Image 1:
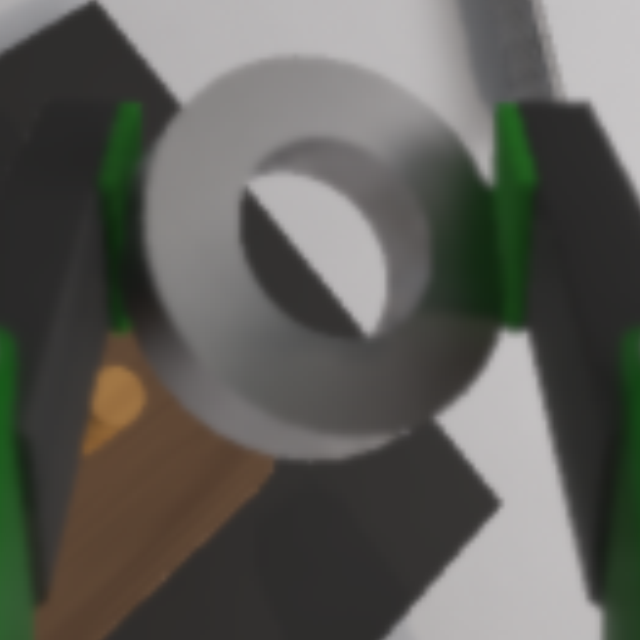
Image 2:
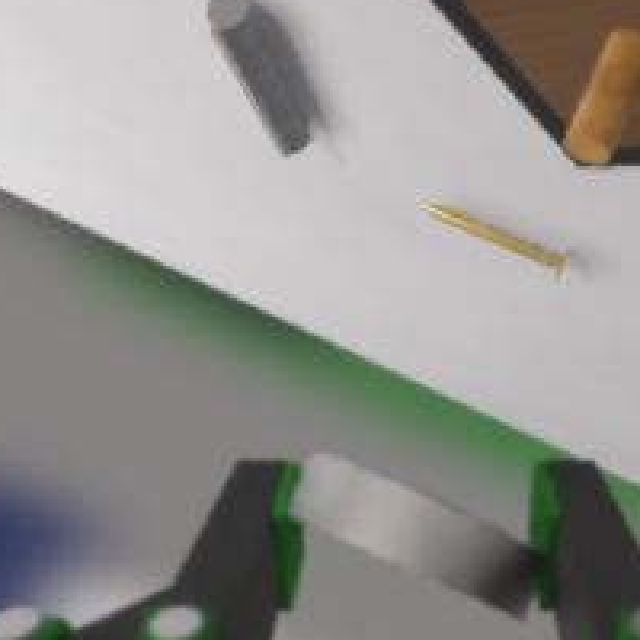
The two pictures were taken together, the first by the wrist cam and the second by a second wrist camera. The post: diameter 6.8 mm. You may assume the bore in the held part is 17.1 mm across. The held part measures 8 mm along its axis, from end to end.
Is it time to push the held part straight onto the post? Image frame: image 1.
Yes. It's lined up and straight, so guide it straight on.
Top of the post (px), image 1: (116,395)
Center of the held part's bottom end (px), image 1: (296,267)
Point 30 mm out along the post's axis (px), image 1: (203,322)
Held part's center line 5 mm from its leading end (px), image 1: (320,247)
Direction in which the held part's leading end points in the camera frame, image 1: [-0.41, 0.45, 0.79]
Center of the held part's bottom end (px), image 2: (430,507)
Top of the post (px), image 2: (586,149)
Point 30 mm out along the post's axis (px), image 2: (502,342)
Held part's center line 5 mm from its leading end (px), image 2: (413,543)
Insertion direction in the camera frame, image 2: [0.41, -0.90, 0.16]
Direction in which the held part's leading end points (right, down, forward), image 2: [0.41, -0.90, 0.16]
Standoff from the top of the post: 54.1 mm
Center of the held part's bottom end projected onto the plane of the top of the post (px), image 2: (590,142)
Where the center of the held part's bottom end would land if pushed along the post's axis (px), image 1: (114,415)
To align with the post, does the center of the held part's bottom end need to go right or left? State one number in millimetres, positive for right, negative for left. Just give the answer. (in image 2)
-0.1
